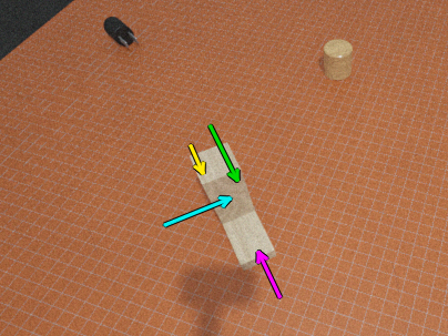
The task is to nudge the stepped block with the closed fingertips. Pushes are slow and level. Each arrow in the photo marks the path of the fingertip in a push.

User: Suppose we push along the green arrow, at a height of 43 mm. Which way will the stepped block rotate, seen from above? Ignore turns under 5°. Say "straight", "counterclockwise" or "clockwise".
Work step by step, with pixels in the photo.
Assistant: The push goes from [210, 126] to [237, 180].
In the photo, it goes mostly down.
The center of mass is at [231, 199]. Projected to the push's height, it's at [226, 188].
The push's line passes right of the center of mass.
Pushing down, right of the center of mass, turns it clockwise.
Answer: clockwise
